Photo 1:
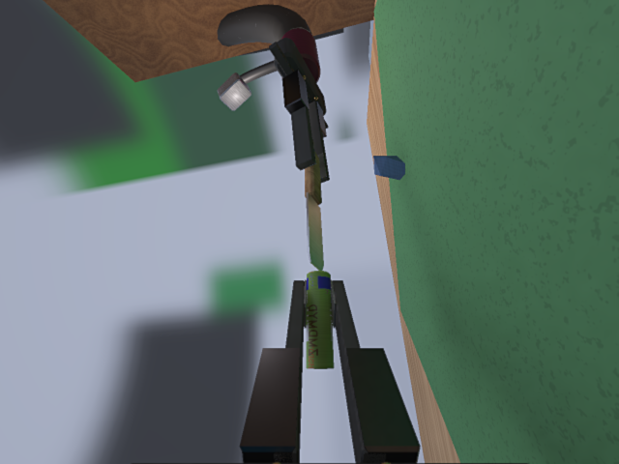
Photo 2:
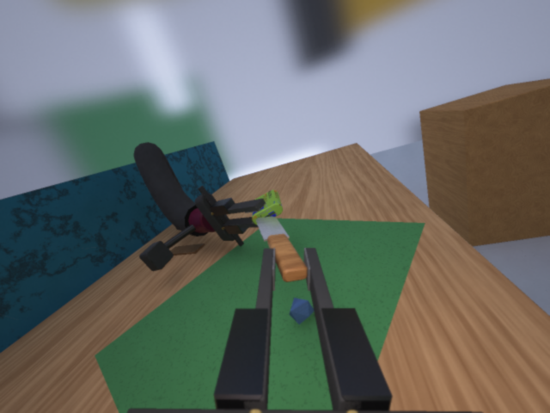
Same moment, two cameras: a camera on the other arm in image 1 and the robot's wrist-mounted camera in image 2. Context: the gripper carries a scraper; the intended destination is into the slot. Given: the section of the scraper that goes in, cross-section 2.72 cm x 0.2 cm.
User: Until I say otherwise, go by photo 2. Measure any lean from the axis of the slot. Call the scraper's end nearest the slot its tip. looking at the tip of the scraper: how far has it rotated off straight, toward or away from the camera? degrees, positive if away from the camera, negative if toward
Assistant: +5°
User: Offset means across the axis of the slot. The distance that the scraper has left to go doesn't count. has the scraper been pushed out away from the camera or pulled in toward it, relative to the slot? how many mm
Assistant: pulled in toward the camera, 3.2 mm
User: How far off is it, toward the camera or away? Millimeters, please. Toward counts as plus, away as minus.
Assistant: +3.2 mm
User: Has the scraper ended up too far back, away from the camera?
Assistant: No
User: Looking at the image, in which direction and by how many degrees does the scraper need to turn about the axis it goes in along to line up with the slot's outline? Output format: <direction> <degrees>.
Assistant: counterclockwise 28
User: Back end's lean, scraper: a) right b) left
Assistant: a
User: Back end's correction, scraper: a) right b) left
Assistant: b
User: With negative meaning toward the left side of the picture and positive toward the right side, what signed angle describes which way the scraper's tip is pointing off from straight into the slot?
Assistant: -8°
